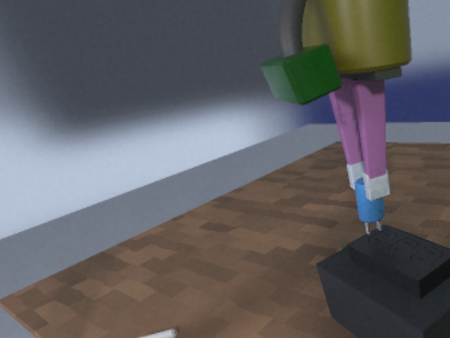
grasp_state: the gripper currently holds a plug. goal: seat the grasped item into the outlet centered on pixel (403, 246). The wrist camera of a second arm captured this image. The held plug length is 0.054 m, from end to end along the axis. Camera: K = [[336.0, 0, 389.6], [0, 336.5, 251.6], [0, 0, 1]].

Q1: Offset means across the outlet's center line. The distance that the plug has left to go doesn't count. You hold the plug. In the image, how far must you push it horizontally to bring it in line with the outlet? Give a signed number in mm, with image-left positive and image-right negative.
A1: -26 mm
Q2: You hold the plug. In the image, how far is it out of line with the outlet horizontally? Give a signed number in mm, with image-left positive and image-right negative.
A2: +26 mm
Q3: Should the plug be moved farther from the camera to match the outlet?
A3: No
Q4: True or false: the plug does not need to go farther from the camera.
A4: True
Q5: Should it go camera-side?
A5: Yes.
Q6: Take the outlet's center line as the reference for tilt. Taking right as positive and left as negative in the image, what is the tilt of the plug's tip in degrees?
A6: -3.2°
